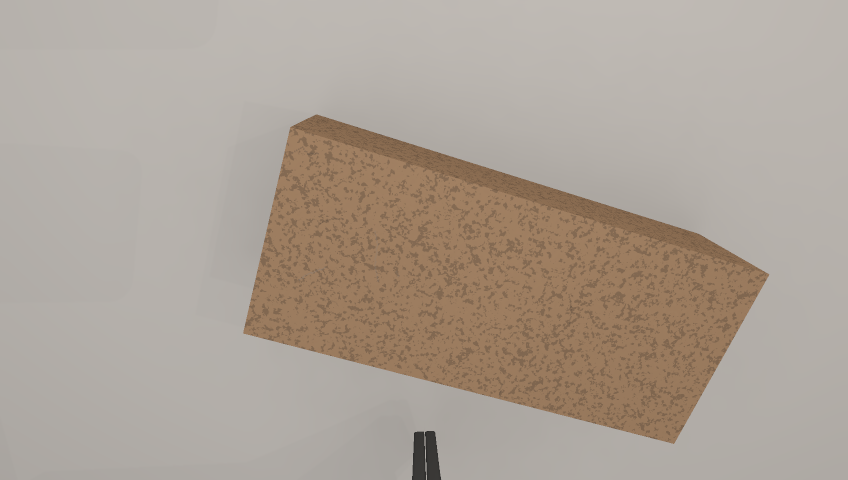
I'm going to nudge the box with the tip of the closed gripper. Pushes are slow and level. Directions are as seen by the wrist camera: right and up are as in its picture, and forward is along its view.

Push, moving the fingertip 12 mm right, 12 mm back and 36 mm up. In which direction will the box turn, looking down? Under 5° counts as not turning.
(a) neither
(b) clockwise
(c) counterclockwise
a

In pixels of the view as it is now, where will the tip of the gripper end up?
(481, 291)

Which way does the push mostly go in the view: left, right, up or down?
up

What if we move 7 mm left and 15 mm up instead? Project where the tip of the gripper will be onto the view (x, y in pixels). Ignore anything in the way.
(395, 381)
